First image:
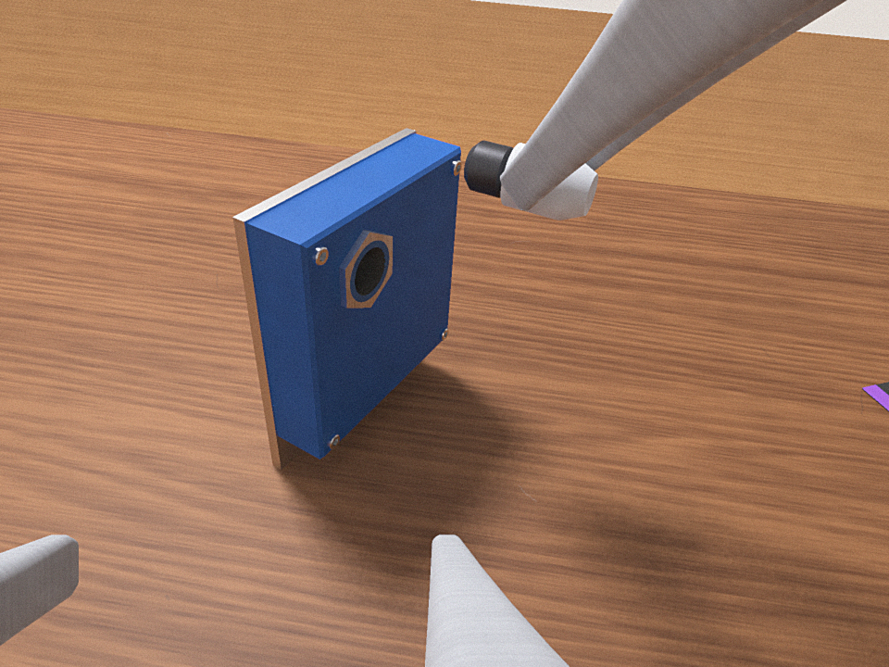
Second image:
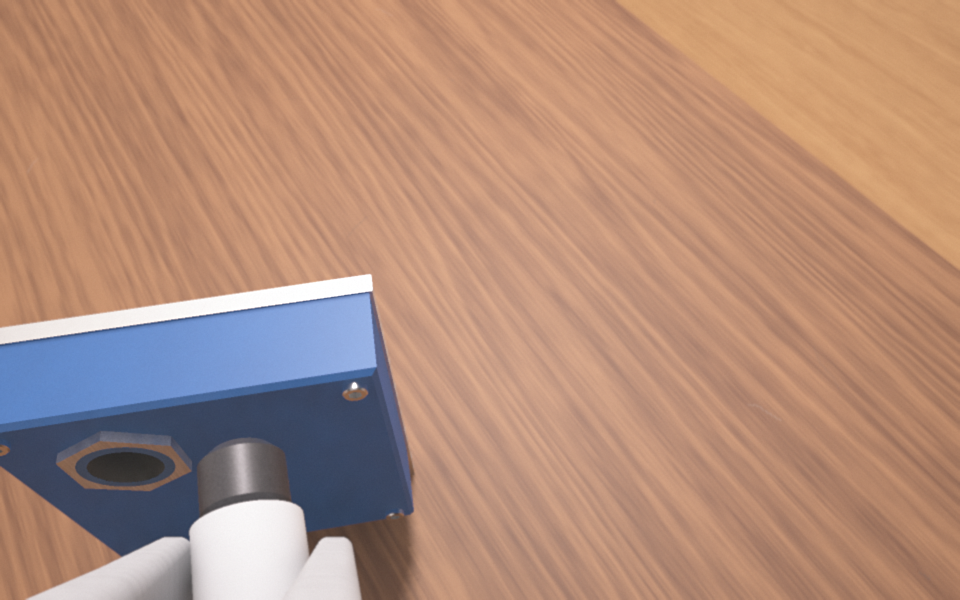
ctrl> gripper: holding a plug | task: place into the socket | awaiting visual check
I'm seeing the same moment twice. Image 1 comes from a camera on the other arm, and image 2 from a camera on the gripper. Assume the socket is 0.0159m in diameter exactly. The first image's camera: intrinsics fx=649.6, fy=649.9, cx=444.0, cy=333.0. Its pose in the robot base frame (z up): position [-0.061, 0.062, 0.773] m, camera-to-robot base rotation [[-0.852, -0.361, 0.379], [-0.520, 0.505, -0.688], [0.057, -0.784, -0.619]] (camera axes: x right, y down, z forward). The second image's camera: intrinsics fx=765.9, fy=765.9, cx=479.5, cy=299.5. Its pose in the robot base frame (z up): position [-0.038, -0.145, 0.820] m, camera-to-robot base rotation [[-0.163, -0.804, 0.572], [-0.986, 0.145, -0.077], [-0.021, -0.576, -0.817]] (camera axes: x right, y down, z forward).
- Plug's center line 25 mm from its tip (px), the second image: [253, 586]
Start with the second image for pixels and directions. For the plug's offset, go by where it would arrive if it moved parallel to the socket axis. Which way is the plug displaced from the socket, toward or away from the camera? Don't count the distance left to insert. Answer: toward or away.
toward
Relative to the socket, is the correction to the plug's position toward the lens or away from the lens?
Away from the lens
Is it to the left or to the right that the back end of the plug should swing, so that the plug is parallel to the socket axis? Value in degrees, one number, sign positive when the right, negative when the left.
-5
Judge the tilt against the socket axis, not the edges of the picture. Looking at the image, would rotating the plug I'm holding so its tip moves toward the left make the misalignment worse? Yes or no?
Yes
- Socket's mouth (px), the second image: [126, 467]
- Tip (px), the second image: [240, 452]
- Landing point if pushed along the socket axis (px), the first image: [431, 151]
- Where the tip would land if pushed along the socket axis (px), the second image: [242, 382]
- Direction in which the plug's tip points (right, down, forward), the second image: [-0.26, -0.79, 0.55]
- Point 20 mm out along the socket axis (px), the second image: [116, 557]
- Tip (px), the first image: [471, 163]
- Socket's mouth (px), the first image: [370, 271]
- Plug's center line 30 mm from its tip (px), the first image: [562, 187]
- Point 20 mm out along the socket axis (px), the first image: [424, 293]
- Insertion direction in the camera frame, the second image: [-0.16, -0.80, 0.57]
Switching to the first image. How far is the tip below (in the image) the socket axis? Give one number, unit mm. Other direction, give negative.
-41.6
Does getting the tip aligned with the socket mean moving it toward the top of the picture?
No
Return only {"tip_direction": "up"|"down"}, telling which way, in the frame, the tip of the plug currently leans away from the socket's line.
{"tip_direction": "down"}
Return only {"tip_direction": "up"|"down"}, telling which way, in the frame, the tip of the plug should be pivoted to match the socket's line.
{"tip_direction": "up"}
